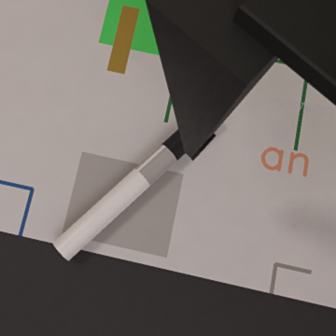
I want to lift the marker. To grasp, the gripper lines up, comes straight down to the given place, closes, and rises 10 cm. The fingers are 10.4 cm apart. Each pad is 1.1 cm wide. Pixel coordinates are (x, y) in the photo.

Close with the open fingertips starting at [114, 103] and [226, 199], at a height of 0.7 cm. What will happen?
It's held firmly, and lifts cleanly.
